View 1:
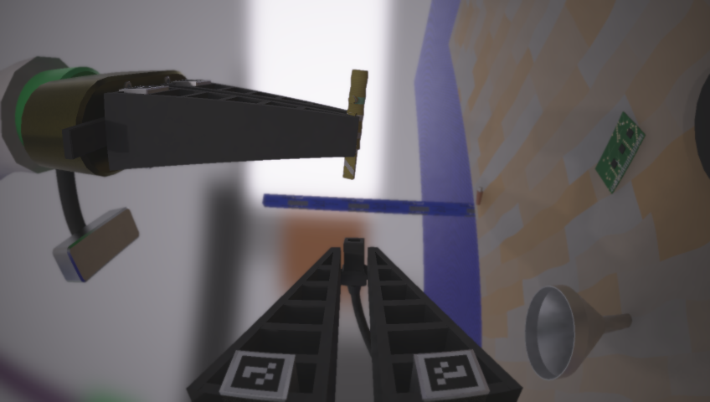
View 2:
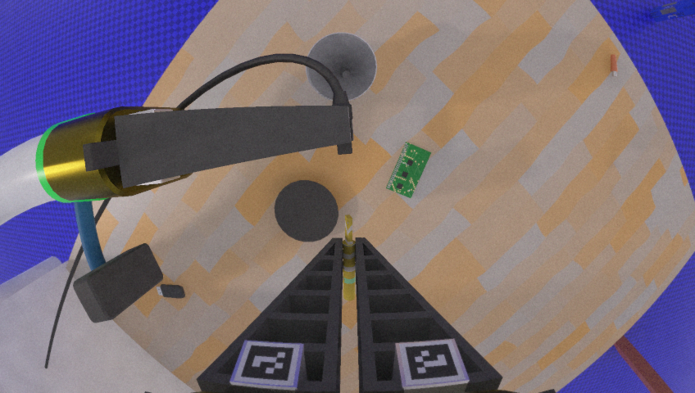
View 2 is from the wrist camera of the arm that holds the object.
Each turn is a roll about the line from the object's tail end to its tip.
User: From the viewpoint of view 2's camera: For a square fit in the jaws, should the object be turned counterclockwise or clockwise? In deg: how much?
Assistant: 17° clockwise
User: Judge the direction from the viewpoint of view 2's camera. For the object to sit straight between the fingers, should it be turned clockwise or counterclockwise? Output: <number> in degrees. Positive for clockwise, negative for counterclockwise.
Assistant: +17
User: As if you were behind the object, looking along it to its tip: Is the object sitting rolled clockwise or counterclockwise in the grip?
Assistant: clockwise
